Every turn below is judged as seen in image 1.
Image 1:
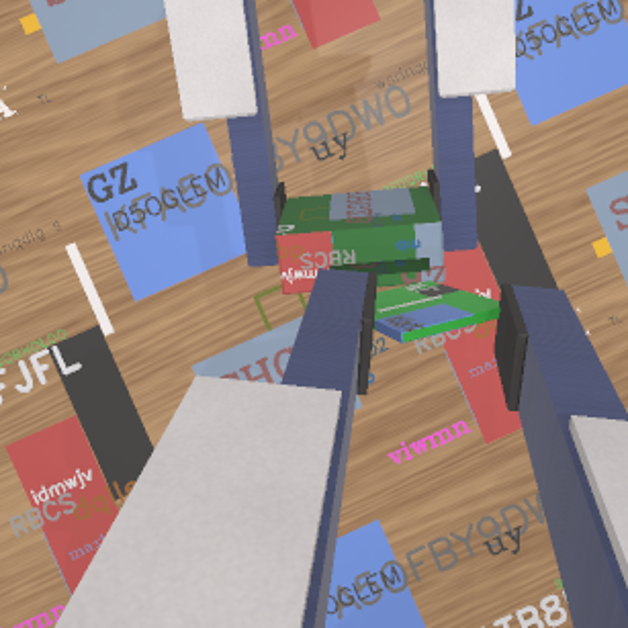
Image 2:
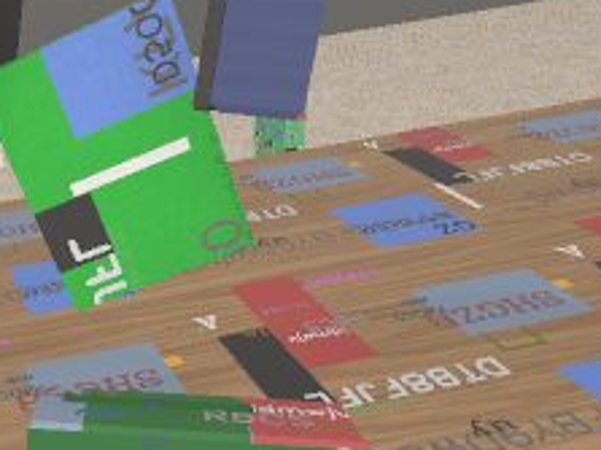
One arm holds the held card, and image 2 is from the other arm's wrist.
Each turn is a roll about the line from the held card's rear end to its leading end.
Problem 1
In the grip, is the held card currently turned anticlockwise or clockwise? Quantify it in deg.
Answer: anticlockwise, 12.9°
